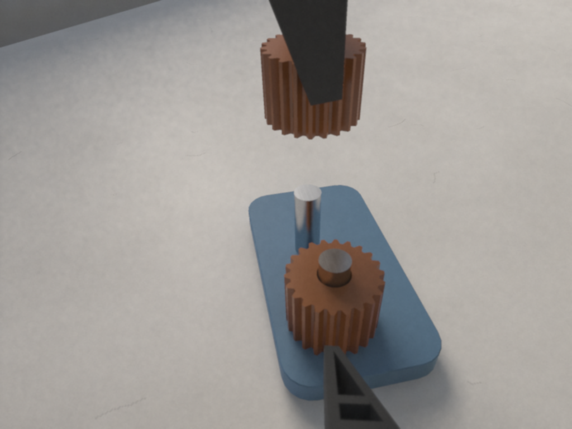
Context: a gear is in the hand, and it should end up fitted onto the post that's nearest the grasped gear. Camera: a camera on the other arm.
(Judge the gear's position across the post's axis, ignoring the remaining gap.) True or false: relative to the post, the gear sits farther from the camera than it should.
True
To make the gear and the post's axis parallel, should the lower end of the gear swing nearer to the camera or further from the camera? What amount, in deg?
0°
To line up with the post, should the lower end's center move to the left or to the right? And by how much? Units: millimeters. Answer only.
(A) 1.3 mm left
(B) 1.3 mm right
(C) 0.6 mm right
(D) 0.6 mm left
A
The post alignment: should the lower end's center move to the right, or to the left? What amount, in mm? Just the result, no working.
1.3 mm left
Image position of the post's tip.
[307, 192]
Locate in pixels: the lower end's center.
[312, 115]
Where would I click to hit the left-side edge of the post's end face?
[293, 192]
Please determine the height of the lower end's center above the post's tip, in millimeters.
29.7
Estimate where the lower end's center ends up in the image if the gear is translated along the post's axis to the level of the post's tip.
[311, 185]
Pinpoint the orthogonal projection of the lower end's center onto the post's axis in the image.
[308, 121]
